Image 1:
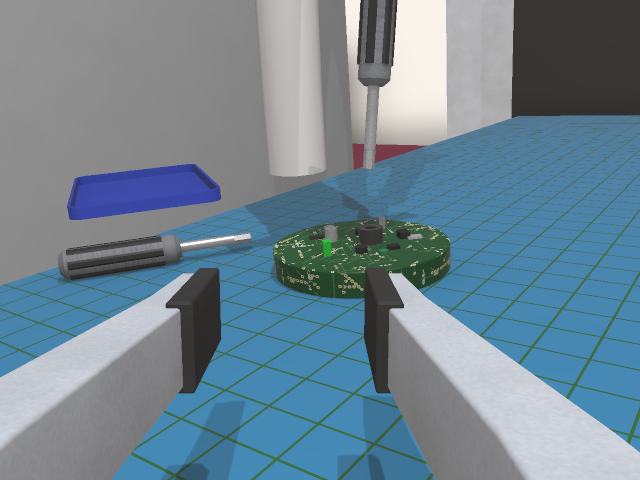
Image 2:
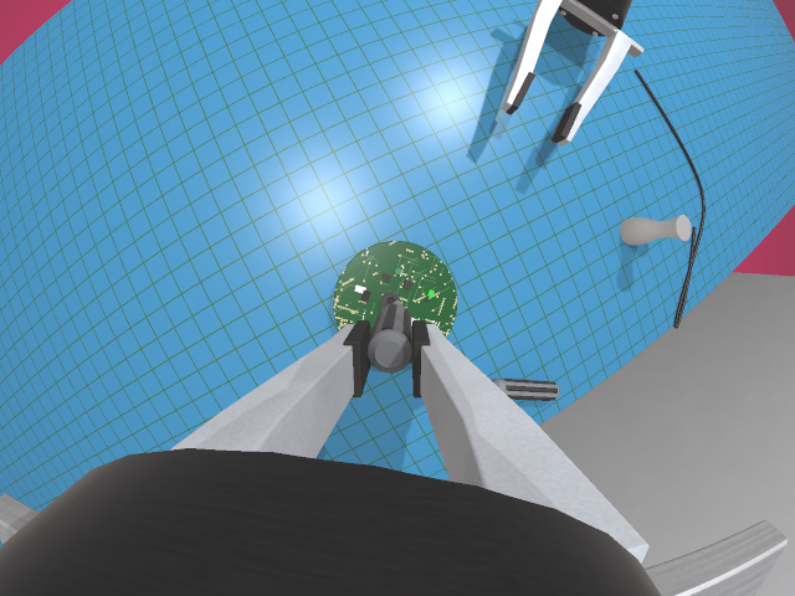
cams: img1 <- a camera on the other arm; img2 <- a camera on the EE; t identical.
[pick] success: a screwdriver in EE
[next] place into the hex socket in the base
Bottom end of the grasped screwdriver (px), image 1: x=368, y=169
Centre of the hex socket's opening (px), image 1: x=370, y=227
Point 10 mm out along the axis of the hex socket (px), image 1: x=369, y=208
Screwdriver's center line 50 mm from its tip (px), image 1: x=374, y=67
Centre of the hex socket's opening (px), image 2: x=391, y=301
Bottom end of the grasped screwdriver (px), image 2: x=397, y=304
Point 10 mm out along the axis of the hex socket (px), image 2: x=392, y=303
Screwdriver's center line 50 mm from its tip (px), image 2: x=394, y=321
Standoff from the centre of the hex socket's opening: 31 mm
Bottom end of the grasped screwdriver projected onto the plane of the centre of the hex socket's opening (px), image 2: x=391, y=299
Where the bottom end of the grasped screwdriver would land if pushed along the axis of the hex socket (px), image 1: x=371, y=227
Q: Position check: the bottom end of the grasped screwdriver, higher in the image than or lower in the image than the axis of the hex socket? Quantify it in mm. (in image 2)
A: Higher, 1 mm
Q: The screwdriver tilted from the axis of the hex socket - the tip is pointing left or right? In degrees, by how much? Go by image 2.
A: Right, 9°
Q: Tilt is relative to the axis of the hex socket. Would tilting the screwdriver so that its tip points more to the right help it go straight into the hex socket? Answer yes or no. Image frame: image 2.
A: no
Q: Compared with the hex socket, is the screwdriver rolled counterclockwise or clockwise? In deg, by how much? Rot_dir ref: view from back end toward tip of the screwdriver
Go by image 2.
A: Can't tell exactly from this view: somewhere between 5° counterclockwise and 41° counterclockwise. A closer look or another angle would help.
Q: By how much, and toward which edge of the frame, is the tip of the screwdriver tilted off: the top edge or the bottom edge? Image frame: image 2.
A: 4° toward the top edge
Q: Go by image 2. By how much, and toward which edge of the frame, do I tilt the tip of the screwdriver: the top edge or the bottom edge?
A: 4° toward the bottom edge
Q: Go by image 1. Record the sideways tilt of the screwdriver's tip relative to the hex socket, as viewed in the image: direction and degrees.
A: Left, 6°
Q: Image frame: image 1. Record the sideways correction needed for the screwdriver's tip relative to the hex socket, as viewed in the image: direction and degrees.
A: Right, 6°
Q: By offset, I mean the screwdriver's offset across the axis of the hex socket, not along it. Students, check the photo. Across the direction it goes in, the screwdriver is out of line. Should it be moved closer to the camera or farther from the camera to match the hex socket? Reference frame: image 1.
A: Farther
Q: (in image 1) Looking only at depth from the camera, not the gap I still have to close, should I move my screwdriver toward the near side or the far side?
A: Toward the far side.
